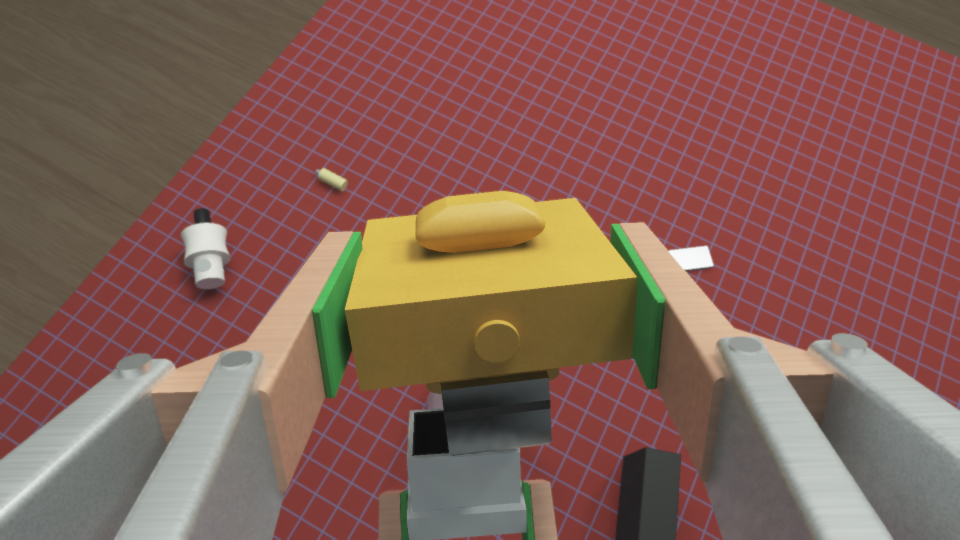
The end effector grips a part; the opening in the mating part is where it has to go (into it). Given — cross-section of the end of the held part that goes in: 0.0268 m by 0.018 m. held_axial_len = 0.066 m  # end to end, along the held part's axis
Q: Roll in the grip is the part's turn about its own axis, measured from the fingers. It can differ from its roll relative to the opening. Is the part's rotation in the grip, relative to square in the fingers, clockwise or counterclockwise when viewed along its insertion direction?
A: Counterclockwise
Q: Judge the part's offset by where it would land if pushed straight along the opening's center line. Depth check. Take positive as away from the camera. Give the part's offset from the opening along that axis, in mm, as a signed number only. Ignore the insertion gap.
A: -12
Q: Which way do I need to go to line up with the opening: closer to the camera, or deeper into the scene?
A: Deeper into the scene.
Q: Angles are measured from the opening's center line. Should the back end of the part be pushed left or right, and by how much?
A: Right, 3.0°
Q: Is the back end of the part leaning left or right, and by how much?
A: Left, 3.0°
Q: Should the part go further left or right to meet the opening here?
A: left
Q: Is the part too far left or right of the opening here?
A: right
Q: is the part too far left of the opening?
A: no
